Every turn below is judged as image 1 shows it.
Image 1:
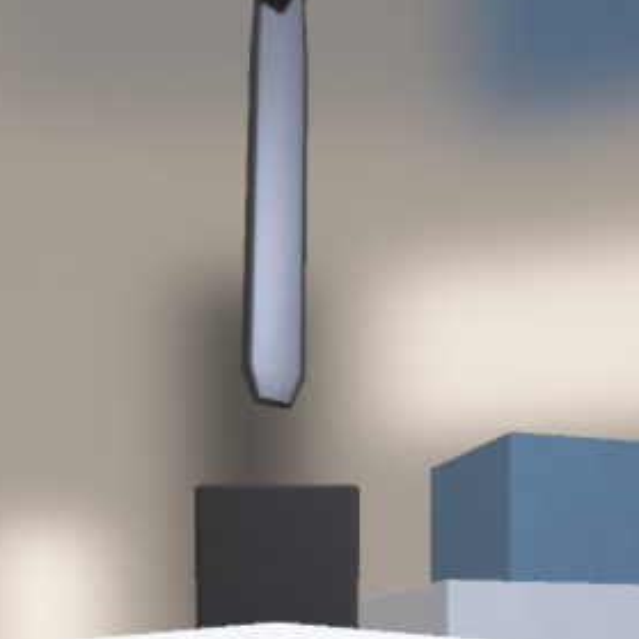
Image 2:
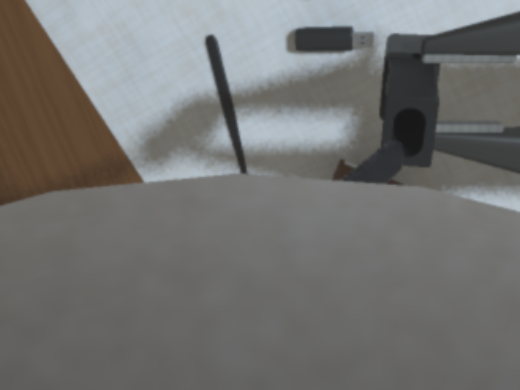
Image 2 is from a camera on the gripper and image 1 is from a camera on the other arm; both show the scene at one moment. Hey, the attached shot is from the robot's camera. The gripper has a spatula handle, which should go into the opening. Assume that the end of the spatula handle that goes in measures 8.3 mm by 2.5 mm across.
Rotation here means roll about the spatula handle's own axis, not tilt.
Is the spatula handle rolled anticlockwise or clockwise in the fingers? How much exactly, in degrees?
18° clockwise
